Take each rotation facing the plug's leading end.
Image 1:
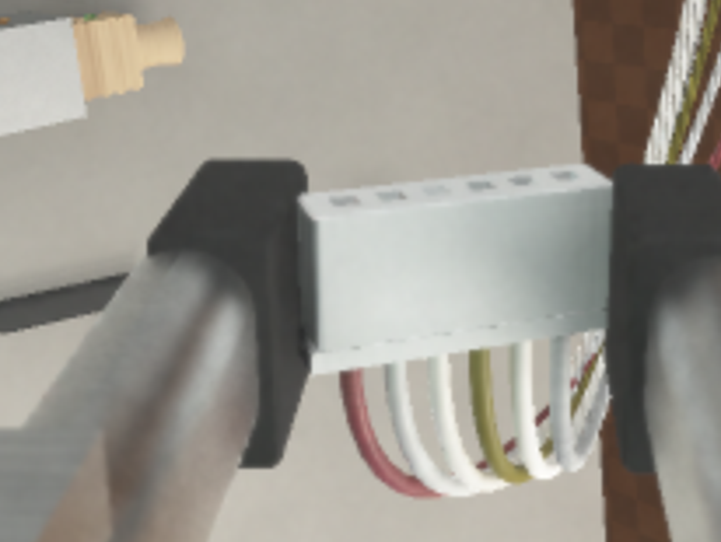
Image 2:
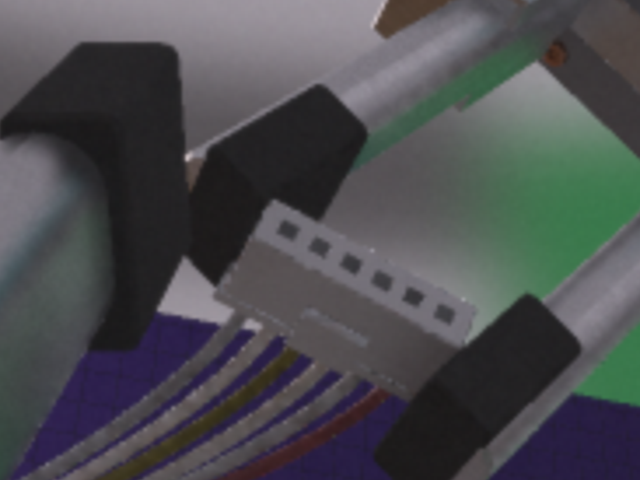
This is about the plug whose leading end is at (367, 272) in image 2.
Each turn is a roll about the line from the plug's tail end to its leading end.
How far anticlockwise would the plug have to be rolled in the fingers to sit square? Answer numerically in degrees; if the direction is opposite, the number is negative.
-22
